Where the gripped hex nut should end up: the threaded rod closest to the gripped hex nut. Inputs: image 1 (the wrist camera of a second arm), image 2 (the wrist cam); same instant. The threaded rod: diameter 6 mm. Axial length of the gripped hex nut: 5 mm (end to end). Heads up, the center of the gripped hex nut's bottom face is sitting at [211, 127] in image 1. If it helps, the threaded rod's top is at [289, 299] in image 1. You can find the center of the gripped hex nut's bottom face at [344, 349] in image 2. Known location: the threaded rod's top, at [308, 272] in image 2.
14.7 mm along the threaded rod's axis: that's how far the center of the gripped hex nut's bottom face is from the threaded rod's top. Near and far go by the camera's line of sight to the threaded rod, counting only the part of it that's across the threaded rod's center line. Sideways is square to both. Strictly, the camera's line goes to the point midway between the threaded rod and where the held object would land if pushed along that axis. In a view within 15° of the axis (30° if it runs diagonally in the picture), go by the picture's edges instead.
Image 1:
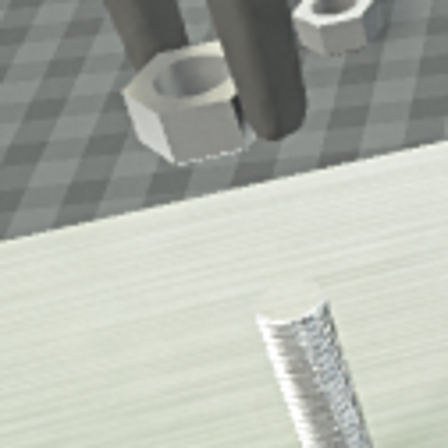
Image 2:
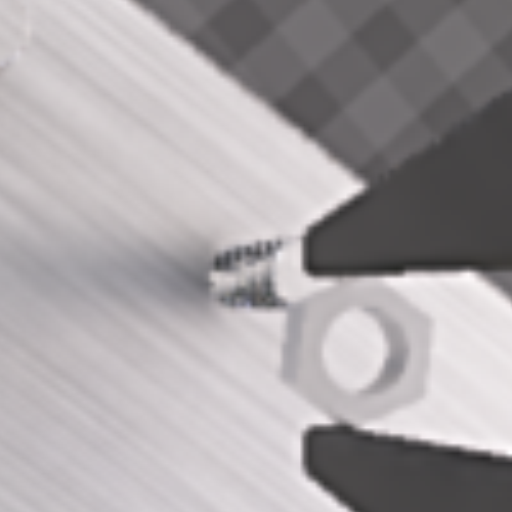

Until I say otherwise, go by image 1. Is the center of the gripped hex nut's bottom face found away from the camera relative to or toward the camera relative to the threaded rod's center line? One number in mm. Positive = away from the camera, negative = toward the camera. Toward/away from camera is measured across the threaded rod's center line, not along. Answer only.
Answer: 6

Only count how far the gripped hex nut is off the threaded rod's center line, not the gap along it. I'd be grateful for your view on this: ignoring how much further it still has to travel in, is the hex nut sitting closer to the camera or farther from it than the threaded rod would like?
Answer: farther

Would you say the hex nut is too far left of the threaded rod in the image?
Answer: Yes
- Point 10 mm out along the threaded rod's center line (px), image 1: [257, 204]
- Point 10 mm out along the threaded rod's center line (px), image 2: [345, 270]
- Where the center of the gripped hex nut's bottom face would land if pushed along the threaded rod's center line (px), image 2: [290, 346]
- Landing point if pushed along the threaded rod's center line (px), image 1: [258, 267]
